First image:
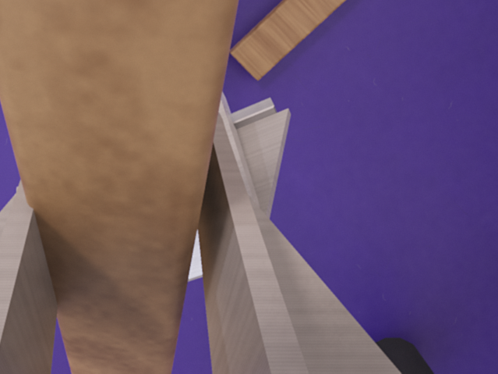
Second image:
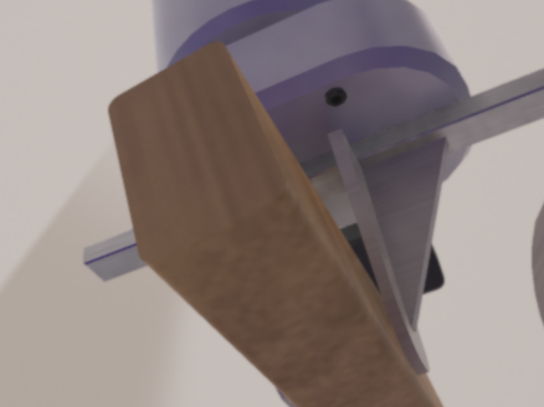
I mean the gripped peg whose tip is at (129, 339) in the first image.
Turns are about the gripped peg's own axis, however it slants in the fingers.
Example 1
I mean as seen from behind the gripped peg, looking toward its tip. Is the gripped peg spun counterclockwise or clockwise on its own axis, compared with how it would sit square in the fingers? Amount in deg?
clockwise, 8°

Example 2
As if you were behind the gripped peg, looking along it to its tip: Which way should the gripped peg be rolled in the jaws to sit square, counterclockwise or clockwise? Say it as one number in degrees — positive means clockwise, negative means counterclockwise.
-8
